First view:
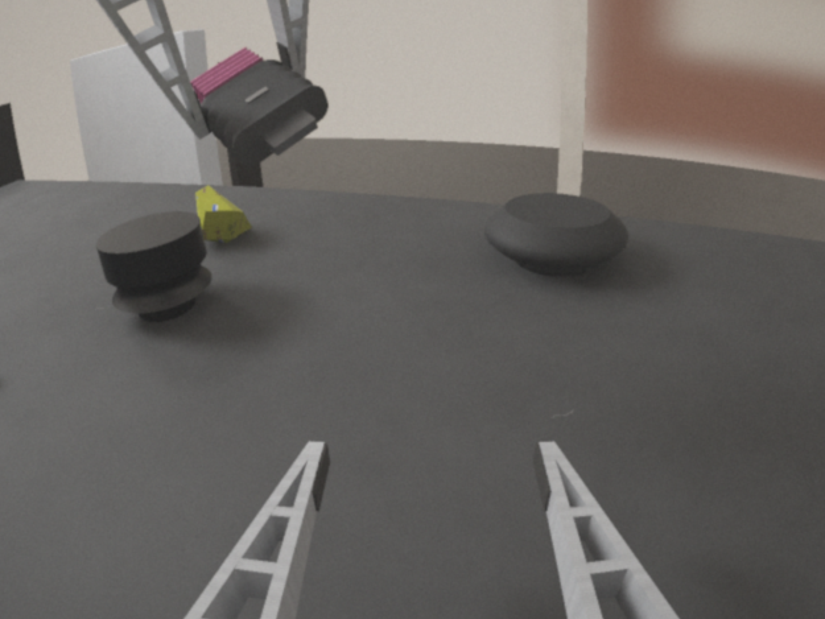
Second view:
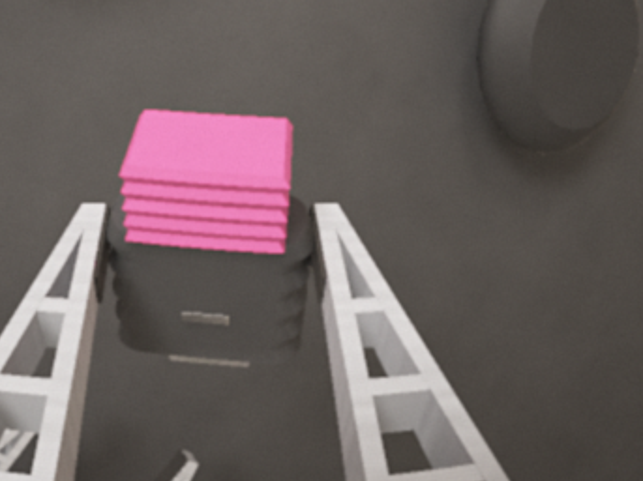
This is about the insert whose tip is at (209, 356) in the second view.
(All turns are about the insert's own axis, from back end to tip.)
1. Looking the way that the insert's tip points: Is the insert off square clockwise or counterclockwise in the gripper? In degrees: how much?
Clockwise, 7°
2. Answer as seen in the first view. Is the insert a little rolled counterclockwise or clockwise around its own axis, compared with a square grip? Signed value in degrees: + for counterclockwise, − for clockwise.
+7
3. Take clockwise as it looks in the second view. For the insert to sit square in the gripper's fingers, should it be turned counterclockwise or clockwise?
Counterclockwise
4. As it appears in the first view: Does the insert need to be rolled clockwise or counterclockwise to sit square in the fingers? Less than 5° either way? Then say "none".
Clockwise
